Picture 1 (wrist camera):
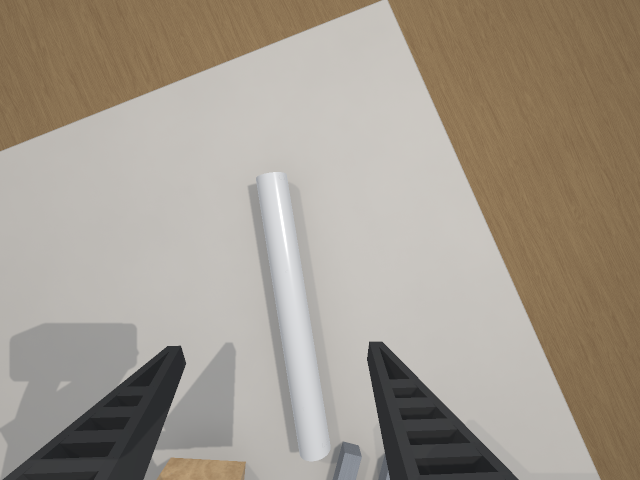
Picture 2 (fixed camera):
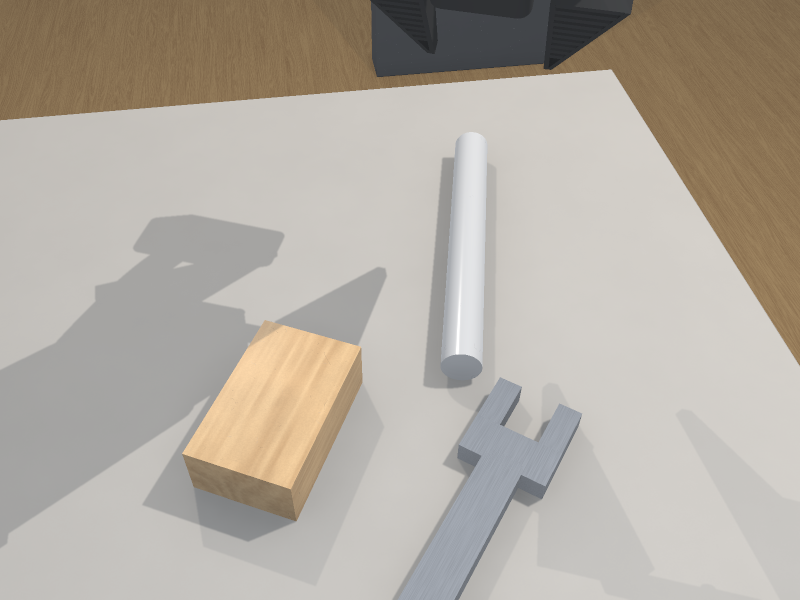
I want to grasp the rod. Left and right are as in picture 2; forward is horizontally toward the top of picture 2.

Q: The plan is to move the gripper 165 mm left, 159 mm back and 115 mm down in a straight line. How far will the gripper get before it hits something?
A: About 235 mm
